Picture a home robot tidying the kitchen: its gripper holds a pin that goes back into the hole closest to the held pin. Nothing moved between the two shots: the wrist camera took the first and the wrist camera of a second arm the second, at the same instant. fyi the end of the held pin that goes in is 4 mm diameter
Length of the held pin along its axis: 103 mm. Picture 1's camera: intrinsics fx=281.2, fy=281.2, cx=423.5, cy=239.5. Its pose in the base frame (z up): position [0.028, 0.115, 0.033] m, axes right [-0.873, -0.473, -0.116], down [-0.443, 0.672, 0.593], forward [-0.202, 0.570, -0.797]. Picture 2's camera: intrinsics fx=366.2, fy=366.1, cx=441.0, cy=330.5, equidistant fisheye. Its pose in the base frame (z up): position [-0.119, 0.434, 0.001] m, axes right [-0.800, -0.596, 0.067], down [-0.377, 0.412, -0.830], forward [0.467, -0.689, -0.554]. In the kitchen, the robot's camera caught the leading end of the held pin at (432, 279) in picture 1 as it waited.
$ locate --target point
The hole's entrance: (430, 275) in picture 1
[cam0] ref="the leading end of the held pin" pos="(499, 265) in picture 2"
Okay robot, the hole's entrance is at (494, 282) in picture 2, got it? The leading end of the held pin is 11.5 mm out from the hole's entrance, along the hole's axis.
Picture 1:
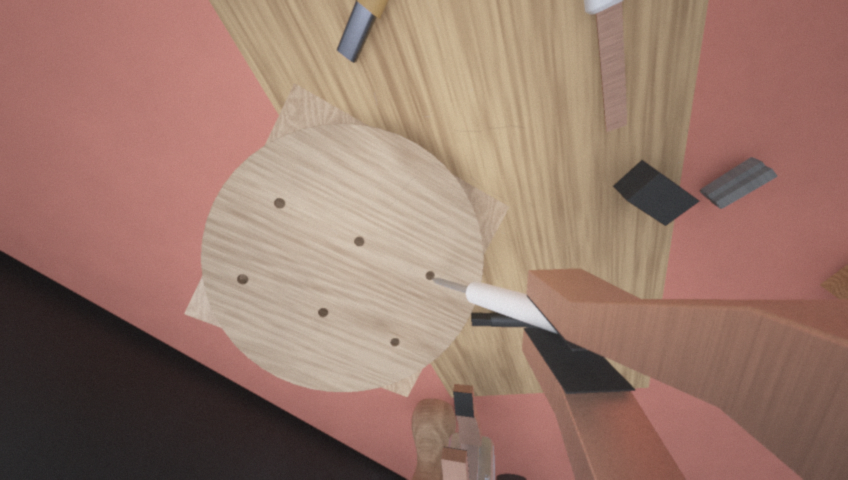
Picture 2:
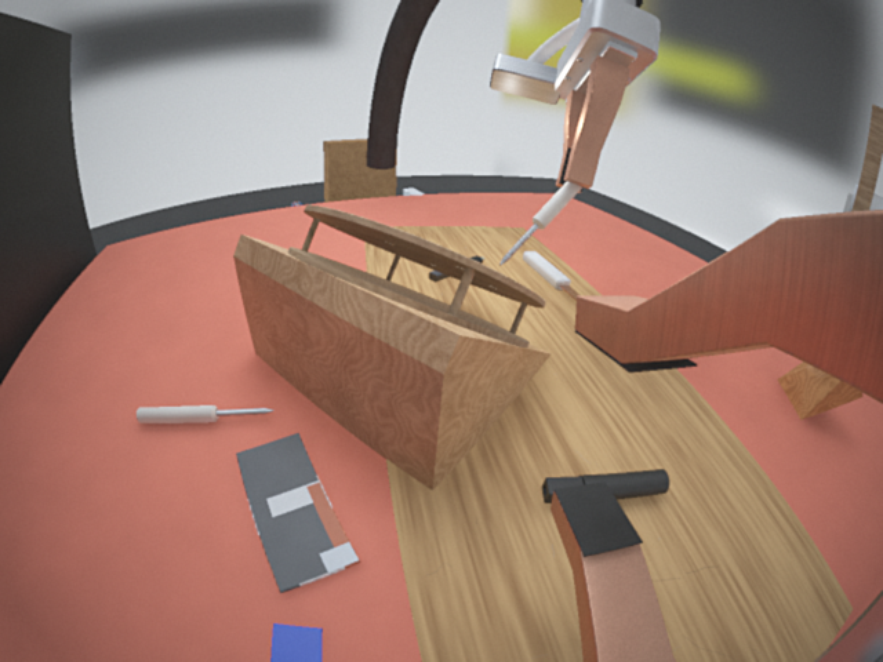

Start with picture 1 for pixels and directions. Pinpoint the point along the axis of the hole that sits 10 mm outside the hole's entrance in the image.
(432, 279)

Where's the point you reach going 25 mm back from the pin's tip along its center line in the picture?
(455, 286)

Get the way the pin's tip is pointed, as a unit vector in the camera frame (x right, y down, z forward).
[-0.49, -0.04, 0.87]

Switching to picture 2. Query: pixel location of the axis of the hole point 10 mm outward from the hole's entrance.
(500, 268)

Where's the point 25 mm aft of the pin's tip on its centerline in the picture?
(523, 239)

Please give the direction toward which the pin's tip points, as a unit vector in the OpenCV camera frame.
[-0.68, 0.73, 0.01]

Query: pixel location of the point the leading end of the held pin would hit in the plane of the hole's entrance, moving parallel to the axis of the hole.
(493, 281)

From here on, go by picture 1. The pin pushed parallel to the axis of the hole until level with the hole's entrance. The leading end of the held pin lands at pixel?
(428, 274)

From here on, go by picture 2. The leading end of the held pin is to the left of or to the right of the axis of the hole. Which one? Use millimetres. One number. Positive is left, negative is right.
0.9

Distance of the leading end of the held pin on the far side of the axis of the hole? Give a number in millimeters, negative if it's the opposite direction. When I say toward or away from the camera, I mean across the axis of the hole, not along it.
0.8

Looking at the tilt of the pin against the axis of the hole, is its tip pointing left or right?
left

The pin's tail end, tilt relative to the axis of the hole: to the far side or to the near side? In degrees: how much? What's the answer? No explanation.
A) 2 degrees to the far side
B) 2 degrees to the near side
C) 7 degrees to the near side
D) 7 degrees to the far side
D

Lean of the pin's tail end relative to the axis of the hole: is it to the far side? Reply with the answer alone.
yes

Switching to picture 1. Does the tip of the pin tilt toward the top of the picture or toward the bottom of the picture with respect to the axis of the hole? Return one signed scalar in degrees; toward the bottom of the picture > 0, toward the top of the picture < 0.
5
